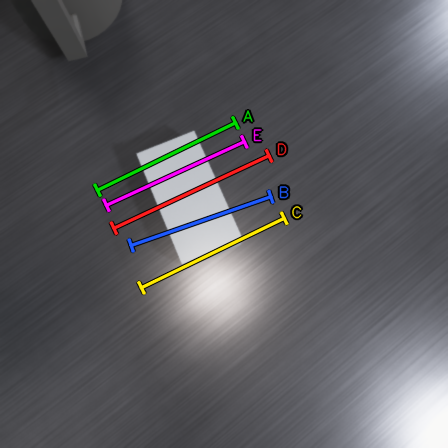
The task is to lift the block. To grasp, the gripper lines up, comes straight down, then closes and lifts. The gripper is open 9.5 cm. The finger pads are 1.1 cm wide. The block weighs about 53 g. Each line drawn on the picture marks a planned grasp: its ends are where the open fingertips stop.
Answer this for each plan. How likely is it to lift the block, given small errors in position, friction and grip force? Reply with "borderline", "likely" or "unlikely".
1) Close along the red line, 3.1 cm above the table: unlikely
